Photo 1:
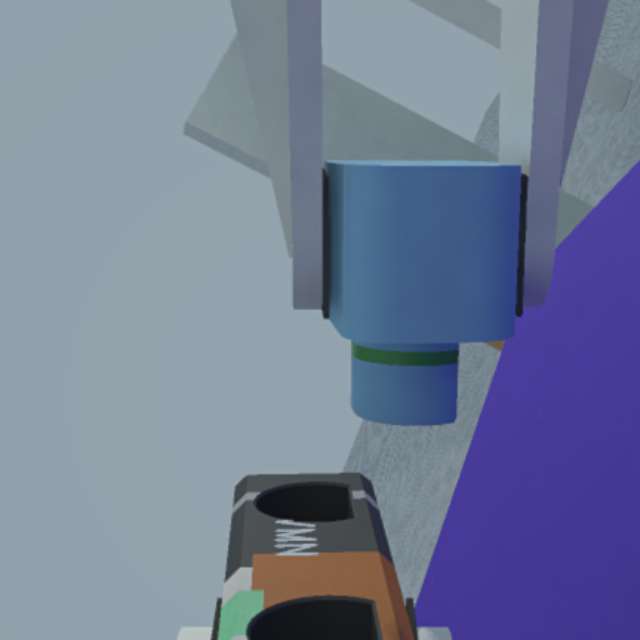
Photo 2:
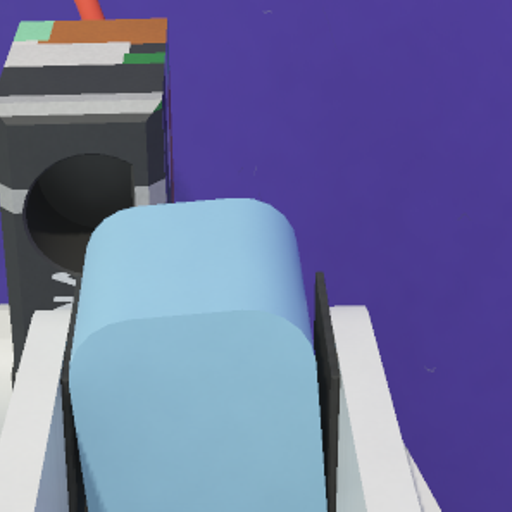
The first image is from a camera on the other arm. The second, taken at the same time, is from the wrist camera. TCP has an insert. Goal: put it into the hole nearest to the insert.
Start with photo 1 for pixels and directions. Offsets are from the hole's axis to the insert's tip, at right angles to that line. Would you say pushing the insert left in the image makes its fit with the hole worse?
No
